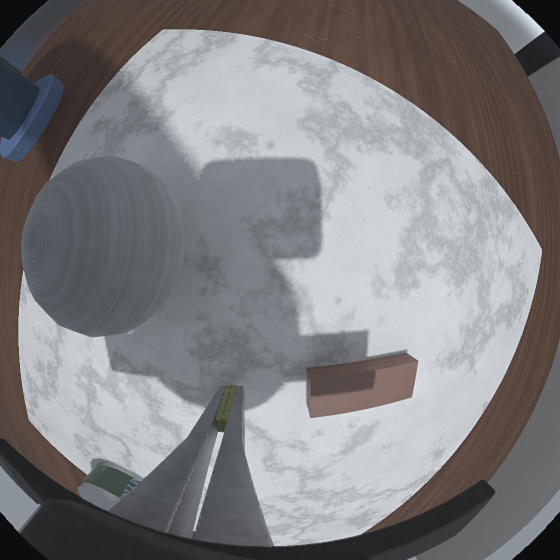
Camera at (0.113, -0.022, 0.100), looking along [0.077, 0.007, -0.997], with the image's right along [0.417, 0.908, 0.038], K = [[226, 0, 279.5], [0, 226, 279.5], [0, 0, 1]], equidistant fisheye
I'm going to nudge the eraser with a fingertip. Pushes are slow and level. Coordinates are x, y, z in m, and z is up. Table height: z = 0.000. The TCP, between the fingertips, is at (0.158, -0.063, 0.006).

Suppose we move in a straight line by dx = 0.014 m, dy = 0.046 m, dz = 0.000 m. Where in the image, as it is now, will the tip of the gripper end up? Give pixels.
(333, 377)

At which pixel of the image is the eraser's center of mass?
(363, 385)

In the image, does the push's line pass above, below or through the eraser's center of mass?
Above it

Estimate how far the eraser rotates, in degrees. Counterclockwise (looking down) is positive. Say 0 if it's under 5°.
-7
